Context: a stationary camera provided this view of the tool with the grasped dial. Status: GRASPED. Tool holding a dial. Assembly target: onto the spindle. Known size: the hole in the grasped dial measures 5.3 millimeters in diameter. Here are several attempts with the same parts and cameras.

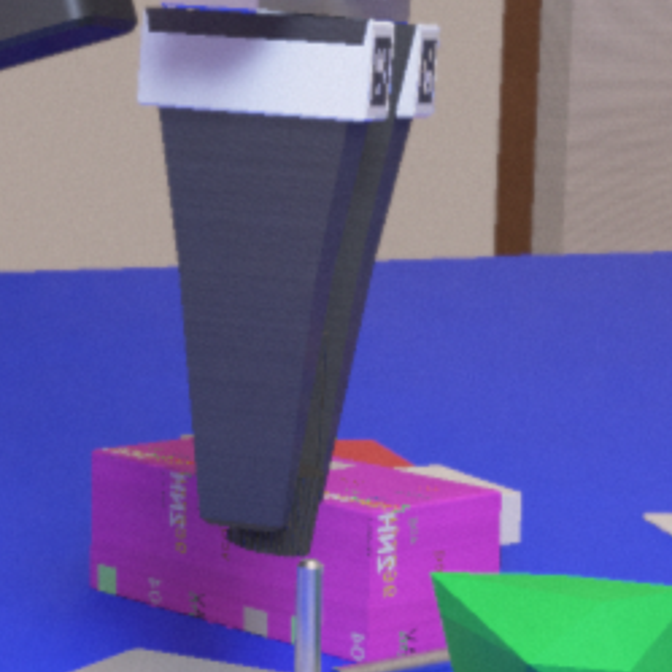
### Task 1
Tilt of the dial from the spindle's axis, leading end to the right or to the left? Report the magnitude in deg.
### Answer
left, 9 deg
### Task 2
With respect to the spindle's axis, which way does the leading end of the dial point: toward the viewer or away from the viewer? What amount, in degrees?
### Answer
away, 1 deg
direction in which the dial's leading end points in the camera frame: [-0.18, 0.96, 0.22]

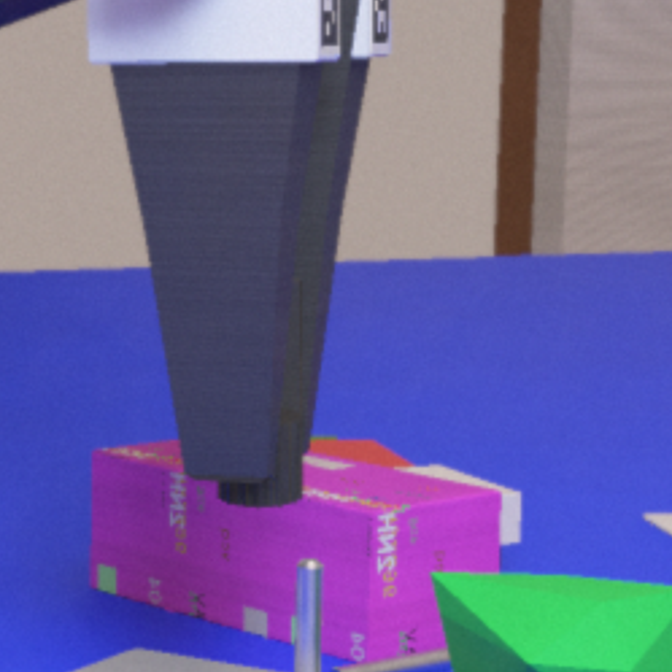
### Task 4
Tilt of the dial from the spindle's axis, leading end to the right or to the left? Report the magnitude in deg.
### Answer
right, 1 deg
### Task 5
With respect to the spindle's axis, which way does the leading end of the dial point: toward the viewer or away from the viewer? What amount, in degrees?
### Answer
away, 5 deg
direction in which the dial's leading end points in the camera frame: [0.01, 0.96, 0.29]

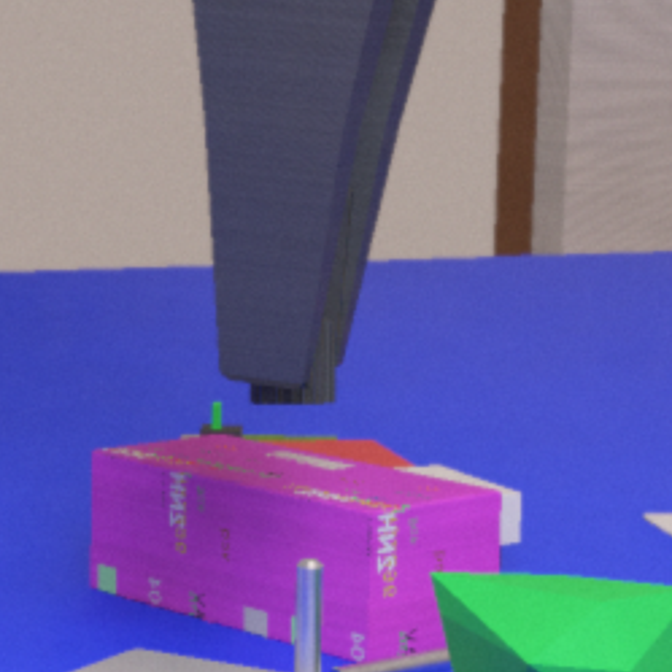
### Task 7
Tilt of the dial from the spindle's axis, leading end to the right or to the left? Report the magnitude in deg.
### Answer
right, 2 deg
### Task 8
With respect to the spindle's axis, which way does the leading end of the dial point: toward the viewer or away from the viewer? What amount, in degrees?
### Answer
toward, 6 deg
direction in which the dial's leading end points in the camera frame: [0.01, 1.00, 0.10]

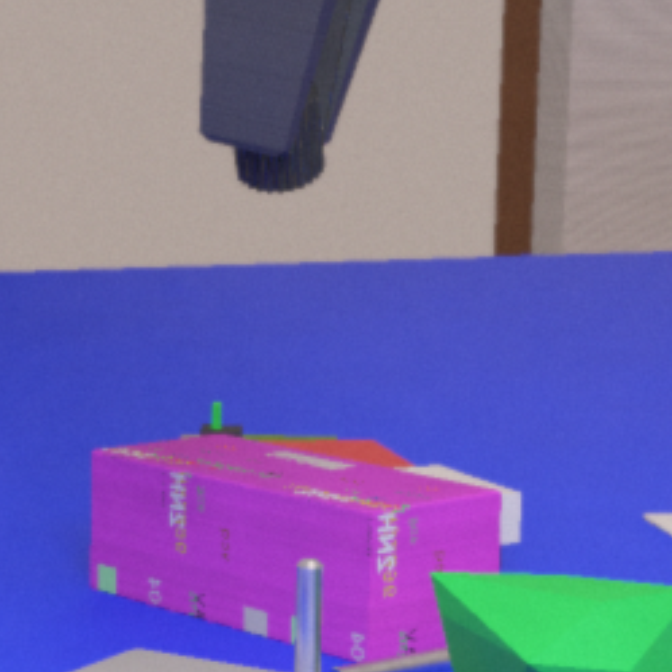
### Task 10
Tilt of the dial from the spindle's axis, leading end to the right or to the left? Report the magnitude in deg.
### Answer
right, 7 deg
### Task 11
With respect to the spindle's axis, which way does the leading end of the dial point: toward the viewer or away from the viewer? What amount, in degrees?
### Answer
away, 28 deg
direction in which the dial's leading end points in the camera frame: [0.12, 0.76, 0.64]

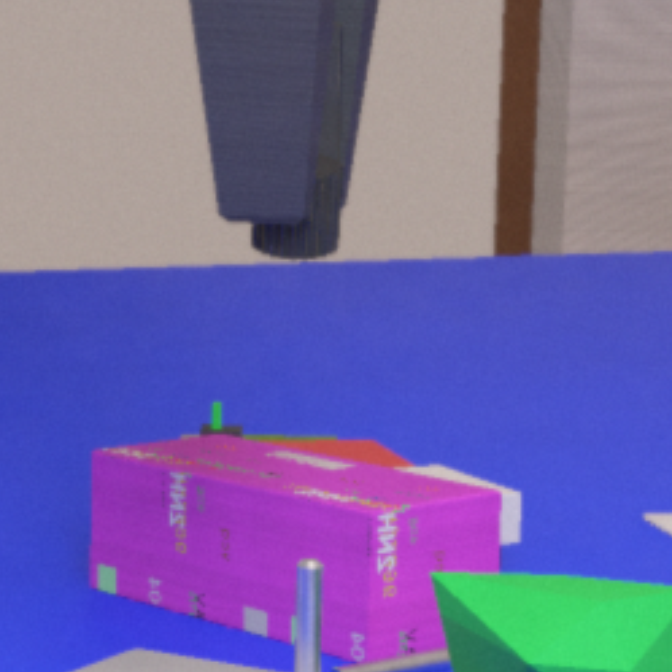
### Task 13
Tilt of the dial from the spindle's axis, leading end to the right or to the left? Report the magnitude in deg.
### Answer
left, 2 deg
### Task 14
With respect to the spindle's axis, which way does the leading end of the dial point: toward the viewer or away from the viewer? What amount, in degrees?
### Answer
away, 14 deg
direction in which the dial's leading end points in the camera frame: [-0.03, 0.90, 0.44]

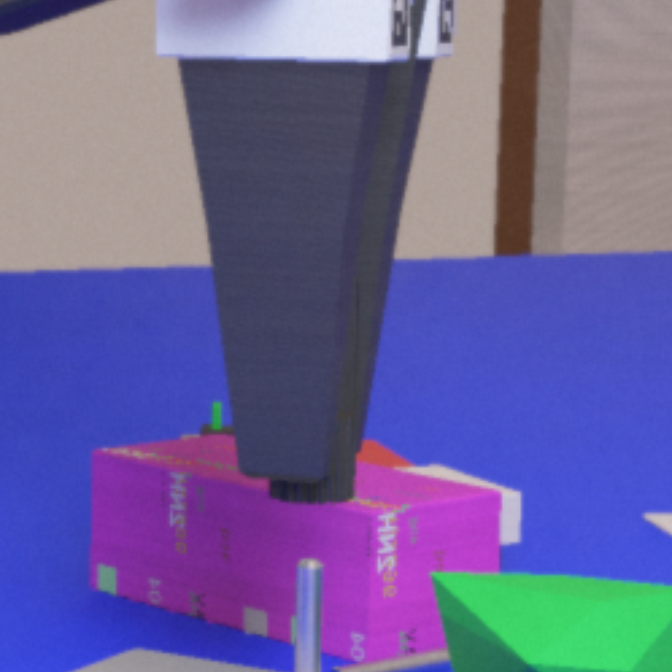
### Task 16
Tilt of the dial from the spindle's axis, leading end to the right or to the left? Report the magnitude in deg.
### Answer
0 deg
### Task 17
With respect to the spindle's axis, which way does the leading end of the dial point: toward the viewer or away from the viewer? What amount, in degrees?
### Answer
0 deg
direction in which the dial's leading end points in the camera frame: [-0.01, 0.98, 0.20]

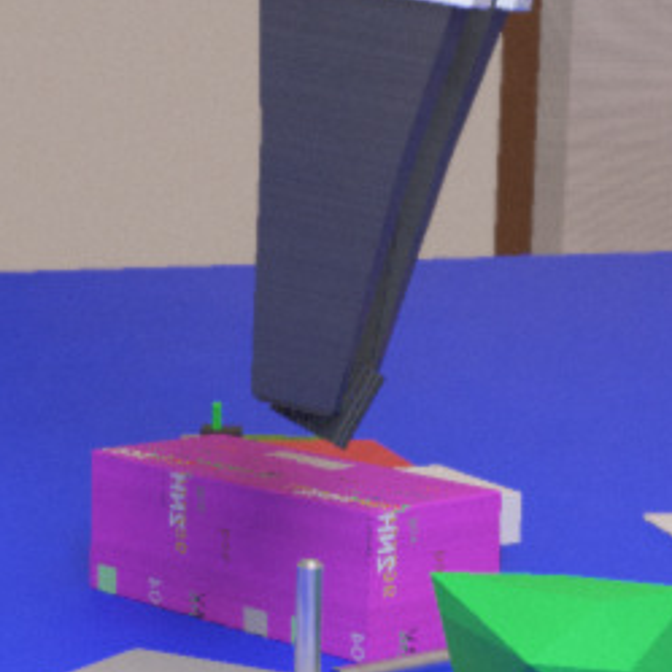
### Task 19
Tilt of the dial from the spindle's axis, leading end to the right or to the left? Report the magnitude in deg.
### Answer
left, 28 deg
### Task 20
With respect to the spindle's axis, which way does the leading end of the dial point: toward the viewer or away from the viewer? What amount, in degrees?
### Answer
toward, 8 deg
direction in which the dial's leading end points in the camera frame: [-0.49, 0.87, 0.09]

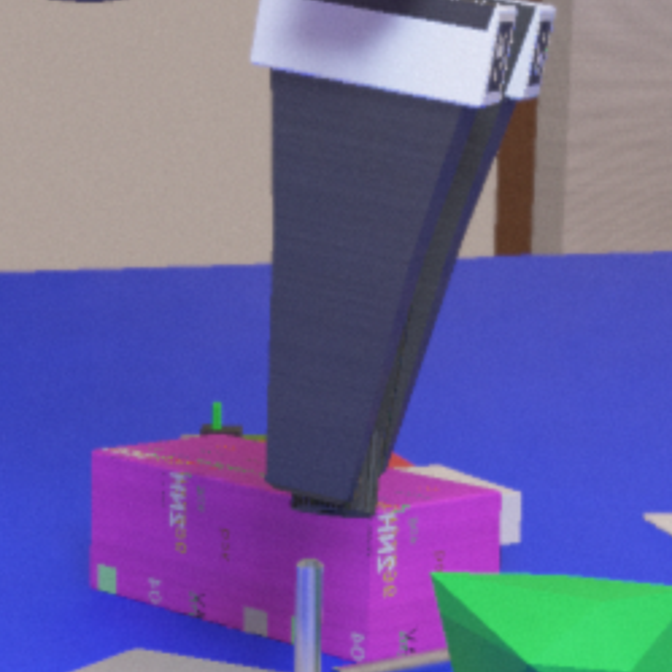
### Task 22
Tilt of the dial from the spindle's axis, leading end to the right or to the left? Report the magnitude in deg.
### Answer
left, 4 deg
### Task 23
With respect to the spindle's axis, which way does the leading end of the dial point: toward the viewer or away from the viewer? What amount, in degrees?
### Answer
toward, 18 deg
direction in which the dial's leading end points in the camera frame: [-0.10, 0.99, -0.10]
